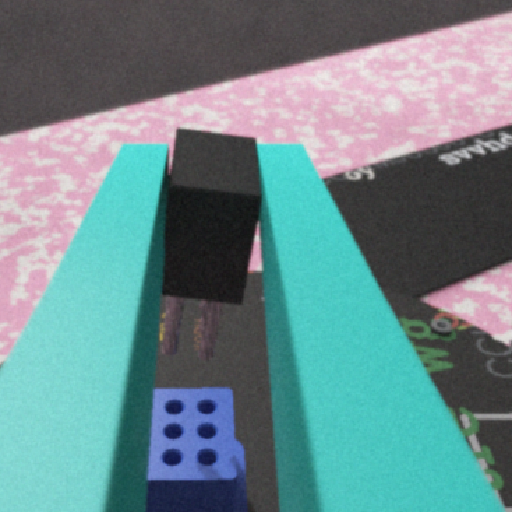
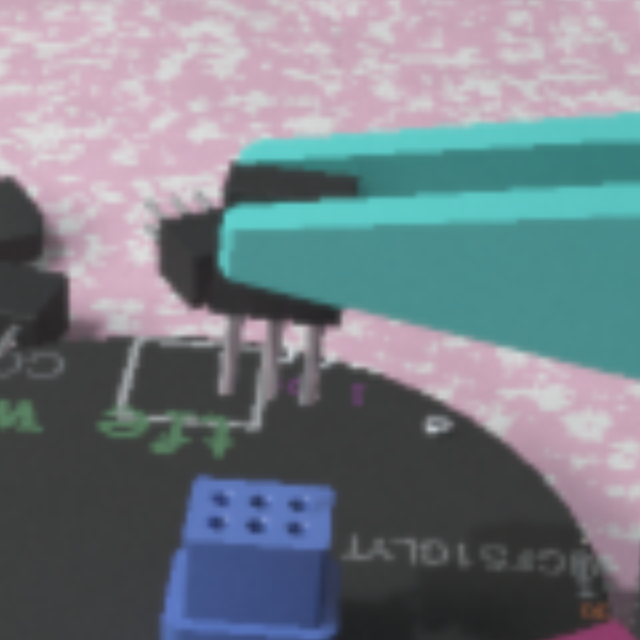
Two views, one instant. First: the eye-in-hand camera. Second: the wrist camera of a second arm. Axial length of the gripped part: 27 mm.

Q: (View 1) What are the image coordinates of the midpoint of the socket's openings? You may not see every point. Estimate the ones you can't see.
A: (190, 431)
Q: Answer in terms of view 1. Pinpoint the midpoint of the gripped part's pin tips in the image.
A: (188, 328)
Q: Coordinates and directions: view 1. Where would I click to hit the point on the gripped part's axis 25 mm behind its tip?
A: (214, 175)
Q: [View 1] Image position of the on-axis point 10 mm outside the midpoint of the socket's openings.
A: (189, 377)
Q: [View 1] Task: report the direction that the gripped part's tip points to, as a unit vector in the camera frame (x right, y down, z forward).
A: [-0.15, 0.90, 0.41]
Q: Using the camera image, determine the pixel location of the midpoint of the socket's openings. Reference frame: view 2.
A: (260, 513)
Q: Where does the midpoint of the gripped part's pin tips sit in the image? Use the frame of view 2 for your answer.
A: (268, 388)
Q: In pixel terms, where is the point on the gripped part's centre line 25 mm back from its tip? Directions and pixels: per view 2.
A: (290, 200)
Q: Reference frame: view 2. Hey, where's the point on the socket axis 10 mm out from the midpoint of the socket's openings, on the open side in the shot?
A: (264, 447)
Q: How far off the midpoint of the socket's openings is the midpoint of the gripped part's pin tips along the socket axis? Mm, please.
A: 18.7 mm
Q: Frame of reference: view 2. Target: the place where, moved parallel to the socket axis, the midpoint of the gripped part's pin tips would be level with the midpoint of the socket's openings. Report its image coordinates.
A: (259, 513)
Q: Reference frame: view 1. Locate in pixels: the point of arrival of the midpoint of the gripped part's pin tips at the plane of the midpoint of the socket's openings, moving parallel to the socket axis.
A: (189, 431)
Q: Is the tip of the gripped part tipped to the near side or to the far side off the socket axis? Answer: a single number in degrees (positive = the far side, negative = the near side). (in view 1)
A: 2.3
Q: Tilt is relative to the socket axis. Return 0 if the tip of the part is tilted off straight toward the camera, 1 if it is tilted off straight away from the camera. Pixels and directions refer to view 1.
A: 1
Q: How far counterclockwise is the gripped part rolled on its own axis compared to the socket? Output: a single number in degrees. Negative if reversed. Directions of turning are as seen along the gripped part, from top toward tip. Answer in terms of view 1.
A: -0.7
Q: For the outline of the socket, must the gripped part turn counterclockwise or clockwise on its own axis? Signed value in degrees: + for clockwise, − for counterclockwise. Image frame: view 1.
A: -0.7
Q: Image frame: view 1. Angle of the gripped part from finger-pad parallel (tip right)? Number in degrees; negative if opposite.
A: -8.4
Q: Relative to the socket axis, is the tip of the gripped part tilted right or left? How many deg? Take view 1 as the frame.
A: left, 8.3 deg
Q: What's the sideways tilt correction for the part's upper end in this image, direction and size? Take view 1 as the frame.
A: Left, 8.3°
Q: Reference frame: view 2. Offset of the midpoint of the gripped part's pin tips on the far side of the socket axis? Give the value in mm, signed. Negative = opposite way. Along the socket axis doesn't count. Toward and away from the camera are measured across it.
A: -0.1
